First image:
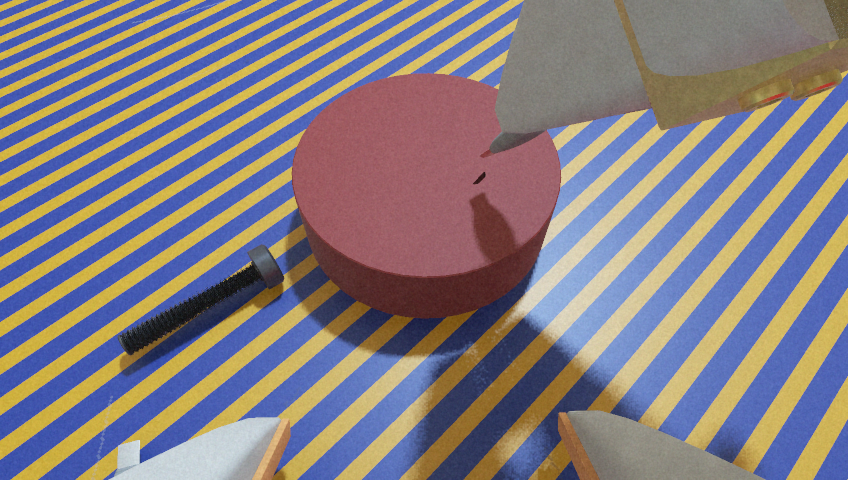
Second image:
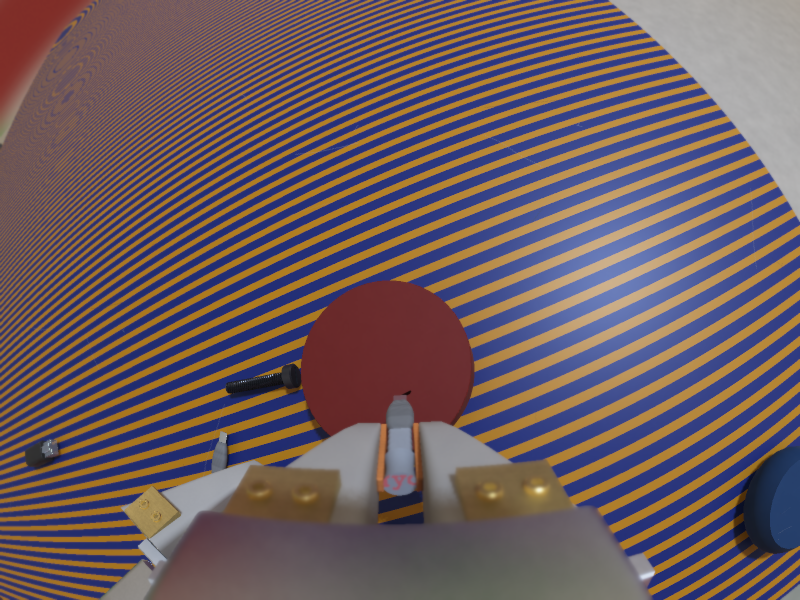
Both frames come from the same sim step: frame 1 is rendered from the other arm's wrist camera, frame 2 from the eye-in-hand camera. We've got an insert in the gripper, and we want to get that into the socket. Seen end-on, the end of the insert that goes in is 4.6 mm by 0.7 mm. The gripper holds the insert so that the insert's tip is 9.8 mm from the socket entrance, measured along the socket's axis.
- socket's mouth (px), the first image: (480, 178)
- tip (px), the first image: (487, 155)
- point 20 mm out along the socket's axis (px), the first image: (488, 121)
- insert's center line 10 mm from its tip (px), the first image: (509, 140)
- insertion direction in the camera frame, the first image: [0.00, 0.55, 0.83]
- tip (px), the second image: (399, 396)
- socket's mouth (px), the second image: (405, 394)
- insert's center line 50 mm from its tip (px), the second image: (399, 482)
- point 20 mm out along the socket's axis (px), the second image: (392, 391)
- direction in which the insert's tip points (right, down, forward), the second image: [0.00, -0.19, 0.98]
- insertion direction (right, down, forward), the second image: [0.23, 0.29, 0.93]
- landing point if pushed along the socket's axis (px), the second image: (406, 397)
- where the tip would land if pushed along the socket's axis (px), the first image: (483, 181)
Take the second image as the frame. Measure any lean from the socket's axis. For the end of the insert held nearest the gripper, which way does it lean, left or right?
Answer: right
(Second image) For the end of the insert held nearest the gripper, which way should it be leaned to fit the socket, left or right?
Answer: left
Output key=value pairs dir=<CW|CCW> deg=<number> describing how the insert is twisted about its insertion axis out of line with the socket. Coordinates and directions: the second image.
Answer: dir=CW deg=24
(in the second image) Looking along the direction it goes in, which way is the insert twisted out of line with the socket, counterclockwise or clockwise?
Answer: It's twisted 24° clockwise out of line.
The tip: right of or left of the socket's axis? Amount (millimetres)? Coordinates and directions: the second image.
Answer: right, 0.2 mm
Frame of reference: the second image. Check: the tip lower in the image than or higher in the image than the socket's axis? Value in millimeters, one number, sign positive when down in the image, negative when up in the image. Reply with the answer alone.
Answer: 1.2
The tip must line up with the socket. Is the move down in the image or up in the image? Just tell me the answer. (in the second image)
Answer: up
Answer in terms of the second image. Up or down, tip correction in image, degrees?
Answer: Down 28°
